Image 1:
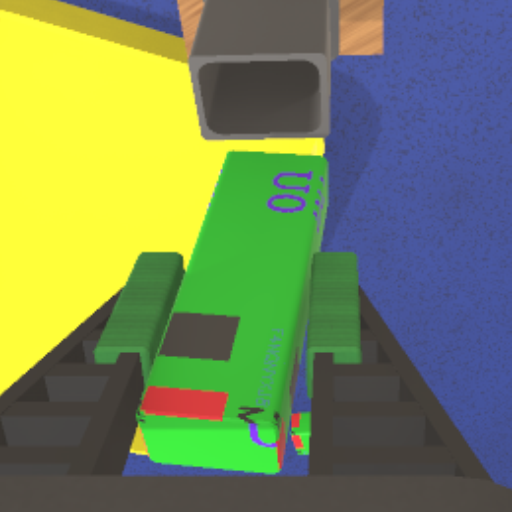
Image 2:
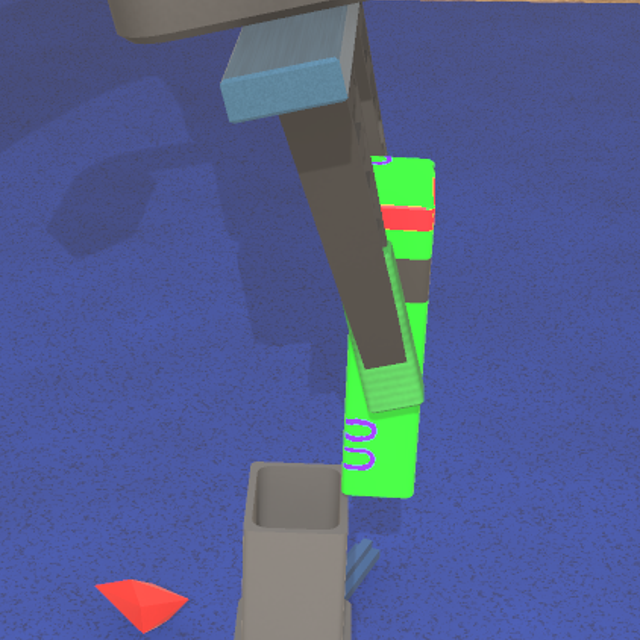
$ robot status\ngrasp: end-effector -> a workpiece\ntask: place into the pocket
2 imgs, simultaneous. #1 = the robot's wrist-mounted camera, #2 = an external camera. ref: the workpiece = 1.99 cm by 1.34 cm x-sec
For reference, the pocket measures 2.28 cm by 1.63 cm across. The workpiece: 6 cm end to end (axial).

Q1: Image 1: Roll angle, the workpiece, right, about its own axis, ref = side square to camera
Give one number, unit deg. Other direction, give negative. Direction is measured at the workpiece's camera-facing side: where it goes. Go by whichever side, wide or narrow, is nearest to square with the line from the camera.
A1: -14

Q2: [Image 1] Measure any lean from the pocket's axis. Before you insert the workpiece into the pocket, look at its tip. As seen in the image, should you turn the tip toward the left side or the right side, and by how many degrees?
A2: The left side, 6 degrees

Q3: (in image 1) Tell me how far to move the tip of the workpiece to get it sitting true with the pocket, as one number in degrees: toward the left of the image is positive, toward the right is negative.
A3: 6°

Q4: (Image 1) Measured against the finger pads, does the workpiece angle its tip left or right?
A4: Right

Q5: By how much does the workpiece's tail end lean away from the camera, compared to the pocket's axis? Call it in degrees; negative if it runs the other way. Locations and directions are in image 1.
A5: 1

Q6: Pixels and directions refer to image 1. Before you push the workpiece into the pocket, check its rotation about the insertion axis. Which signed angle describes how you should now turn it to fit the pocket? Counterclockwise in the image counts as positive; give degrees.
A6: +2°

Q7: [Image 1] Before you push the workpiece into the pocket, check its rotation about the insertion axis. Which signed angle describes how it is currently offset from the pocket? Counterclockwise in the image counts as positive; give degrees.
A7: -2°

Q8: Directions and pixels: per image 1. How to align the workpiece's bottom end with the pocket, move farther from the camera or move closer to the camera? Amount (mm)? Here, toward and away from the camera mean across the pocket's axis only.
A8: Closer, 14.3 mm

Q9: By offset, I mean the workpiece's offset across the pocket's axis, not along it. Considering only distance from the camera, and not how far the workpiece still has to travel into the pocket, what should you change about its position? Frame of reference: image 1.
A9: Move it closer to the camera
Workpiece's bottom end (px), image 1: (278, 178)
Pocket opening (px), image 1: (261, 98)
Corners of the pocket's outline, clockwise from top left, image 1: (195, 63), (318, 59), (322, 132), (208, 134)
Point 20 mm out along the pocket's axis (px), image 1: (252, 163)
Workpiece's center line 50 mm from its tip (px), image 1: (224, 386)
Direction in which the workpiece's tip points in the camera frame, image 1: [0.10, -0.67, 0.74]
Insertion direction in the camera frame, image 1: [0.00, -0.67, 0.74]
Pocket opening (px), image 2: (297, 496)
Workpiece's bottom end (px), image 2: (378, 466)
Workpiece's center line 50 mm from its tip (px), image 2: (392, 232)
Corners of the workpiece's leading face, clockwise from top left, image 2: (345, 434), (413, 438), (413, 500), (340, 496)
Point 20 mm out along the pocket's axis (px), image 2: (300, 403)
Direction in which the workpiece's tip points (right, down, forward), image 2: [-0.05, 0.86, 0.50]
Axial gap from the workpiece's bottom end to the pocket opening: 5.9 mm
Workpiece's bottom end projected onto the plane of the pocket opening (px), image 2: (376, 493)
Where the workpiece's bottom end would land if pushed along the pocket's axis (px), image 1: (280, 160)
